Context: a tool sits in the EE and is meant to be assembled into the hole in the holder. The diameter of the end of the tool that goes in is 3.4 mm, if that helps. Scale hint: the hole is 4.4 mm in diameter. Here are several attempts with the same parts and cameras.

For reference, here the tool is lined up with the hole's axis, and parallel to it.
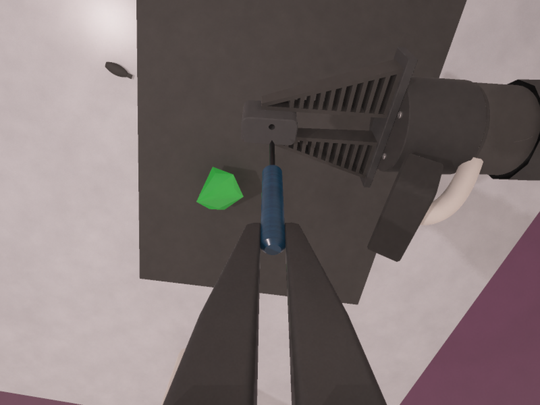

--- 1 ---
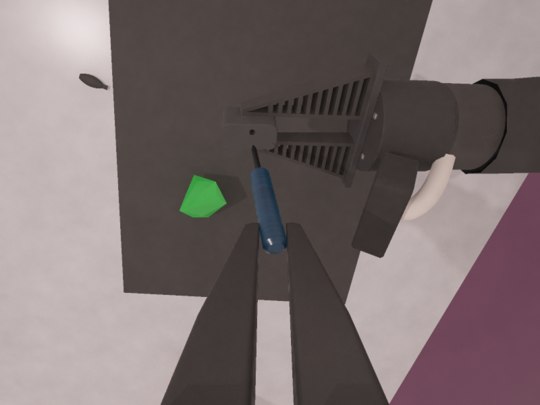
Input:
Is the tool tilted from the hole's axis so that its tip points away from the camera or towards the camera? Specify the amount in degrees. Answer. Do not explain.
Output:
1° away

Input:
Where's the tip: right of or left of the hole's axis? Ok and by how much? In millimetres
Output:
0.0 mm

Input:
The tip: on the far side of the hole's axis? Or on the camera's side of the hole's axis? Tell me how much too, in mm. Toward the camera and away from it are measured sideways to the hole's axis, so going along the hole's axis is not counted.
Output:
1.1 mm to the camera's side
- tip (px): (253, 145)
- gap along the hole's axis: 18.7 mm

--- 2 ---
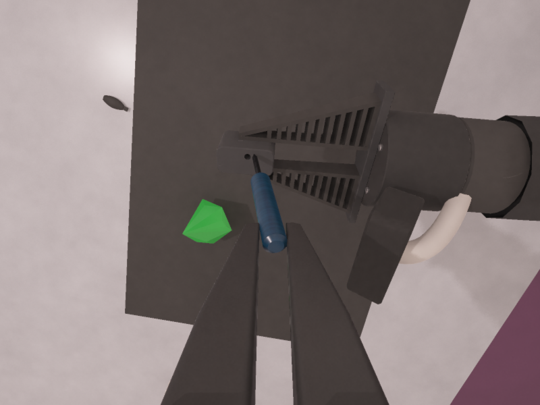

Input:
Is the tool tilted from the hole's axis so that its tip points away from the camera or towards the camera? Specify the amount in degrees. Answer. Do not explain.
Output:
3° away

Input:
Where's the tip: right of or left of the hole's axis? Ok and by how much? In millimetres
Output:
3.9 mm right

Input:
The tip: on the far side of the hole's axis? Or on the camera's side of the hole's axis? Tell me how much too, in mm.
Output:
3.0 mm to the camera's side
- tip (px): (254, 154)
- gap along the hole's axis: 0.2 mm

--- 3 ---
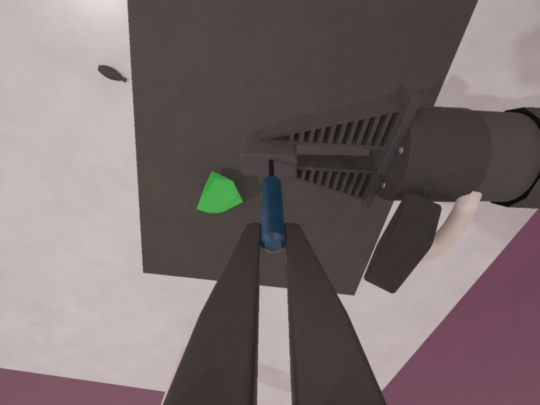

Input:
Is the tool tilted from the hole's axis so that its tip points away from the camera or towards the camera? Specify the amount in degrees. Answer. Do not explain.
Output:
17° away

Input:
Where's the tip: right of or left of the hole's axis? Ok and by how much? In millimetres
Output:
0.1 mm left

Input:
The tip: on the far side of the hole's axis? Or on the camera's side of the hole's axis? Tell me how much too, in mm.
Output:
2.7 mm to the camera's side
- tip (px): (271, 159)
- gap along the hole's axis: 0.4 mm
